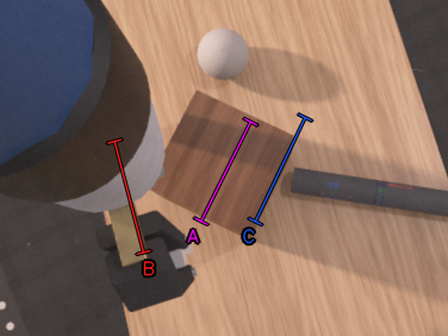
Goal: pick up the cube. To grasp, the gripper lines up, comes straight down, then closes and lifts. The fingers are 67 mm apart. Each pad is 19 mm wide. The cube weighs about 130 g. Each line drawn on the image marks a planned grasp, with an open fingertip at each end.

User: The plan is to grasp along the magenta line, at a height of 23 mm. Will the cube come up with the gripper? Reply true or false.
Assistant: true
